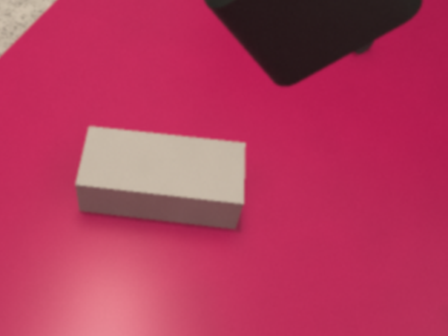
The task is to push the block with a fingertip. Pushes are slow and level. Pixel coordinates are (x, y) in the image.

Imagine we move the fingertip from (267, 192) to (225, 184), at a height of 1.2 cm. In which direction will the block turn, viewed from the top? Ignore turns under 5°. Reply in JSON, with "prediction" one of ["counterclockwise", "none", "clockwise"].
{"prediction": "none"}
